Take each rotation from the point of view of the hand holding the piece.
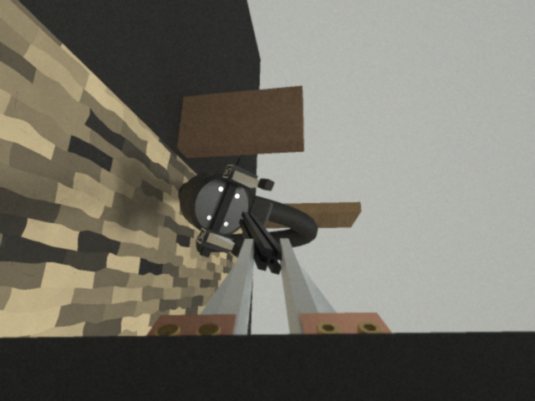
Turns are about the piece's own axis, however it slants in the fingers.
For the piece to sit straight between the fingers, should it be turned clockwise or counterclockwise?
counterclockwise
